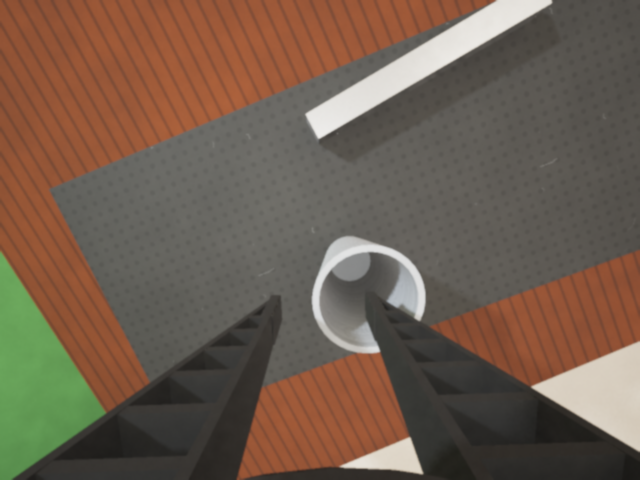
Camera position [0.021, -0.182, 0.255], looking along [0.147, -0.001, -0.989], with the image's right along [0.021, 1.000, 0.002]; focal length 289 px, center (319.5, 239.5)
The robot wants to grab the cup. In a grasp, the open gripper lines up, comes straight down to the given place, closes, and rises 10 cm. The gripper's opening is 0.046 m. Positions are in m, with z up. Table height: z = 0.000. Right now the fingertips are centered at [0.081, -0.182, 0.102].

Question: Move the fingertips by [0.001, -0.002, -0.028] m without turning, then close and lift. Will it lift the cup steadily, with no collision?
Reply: Yes.

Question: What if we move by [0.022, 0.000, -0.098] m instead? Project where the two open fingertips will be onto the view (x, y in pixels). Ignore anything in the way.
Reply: [296, 290] and [347, 288]

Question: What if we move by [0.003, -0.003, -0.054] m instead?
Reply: [288, 284] and [350, 281]

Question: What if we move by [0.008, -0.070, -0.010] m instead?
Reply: [165, 317] and [243, 314]

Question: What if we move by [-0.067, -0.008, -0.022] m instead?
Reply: [267, 187] and [345, 184]
